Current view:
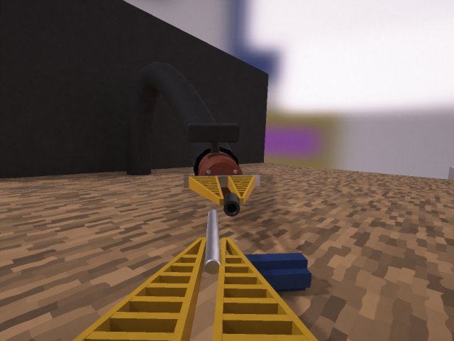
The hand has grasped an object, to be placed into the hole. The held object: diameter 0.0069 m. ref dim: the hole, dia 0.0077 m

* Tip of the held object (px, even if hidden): [212, 213]
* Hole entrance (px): [231, 208]
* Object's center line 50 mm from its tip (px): [212, 245]
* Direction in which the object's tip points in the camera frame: [-0.06, -0.13, 0.99]
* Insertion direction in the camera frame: [0.00, -0.16, 0.99]

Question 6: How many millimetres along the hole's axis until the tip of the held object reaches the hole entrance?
Unclear from this far: about 5 to 25 mm. A closer look would settle it.
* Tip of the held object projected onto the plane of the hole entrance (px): [214, 205]
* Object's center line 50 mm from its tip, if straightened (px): [206, 247]

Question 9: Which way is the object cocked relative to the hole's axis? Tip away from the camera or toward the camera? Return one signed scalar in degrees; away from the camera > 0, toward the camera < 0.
+1.7

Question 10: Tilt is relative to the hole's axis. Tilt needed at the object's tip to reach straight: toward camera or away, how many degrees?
Toward, 1.7°

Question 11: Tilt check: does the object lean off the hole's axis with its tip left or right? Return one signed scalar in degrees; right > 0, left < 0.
-3.3
